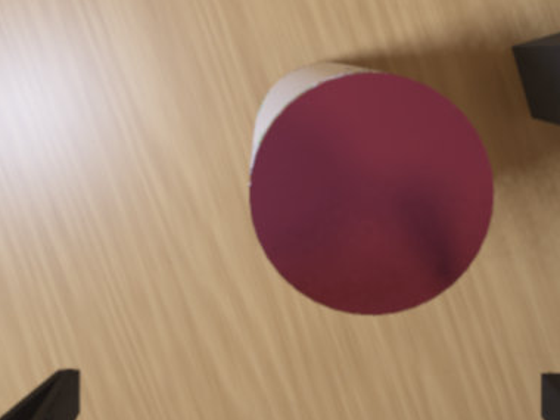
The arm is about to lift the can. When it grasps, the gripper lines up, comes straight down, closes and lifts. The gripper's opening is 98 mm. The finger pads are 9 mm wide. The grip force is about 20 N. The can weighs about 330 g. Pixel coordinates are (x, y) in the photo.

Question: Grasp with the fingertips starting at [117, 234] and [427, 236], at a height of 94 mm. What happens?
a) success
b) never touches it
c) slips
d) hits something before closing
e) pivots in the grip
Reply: d
